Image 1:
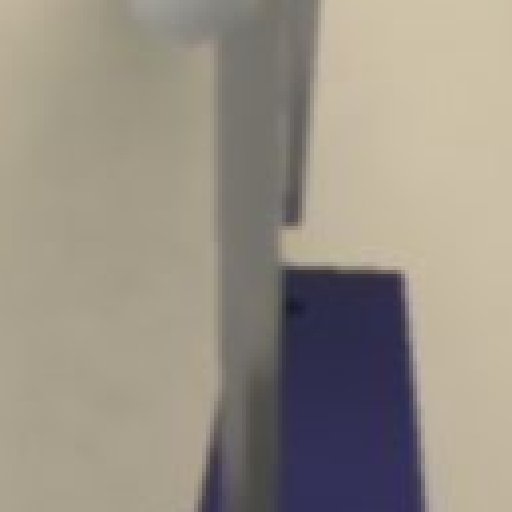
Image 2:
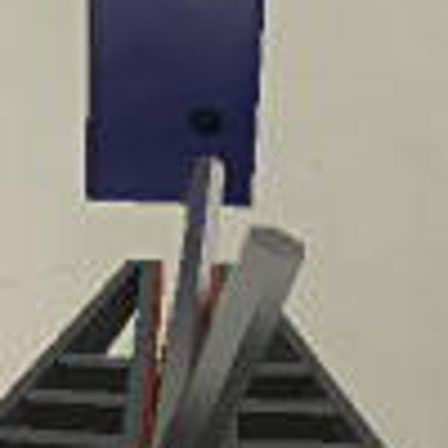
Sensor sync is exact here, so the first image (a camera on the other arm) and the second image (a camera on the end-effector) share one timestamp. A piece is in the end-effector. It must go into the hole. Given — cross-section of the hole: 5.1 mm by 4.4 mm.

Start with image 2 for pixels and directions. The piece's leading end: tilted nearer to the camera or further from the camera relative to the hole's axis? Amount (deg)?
0°
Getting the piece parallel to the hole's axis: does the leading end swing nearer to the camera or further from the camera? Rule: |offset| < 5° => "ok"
ok
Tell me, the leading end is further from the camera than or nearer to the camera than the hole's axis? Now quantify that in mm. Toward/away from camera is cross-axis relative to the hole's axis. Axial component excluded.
further, 2.6 mm
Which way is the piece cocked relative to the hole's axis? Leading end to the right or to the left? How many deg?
right, 2°
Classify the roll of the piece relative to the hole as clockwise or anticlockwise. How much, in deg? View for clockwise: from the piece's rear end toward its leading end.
Unclear from this view: probably between 25° clockwise and 9° anticlockwise. A closer look or another angle would help.
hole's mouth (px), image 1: (287, 307)
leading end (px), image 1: (287, 223)
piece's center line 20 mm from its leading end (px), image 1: (298, 85)
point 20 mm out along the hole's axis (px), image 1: (290, 177)
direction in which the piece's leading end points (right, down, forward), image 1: [-0.07, 0.84, 0.53]
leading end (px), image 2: (207, 169)
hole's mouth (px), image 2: (206, 122)
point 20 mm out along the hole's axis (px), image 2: (205, 173)
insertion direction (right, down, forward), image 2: [0.03, -0.26, 0.96]
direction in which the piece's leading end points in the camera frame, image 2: [0.07, -0.27, 0.96]
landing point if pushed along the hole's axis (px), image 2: (207, 139)
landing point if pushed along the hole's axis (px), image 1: (286, 297)
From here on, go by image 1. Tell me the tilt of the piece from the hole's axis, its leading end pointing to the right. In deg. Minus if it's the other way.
-2
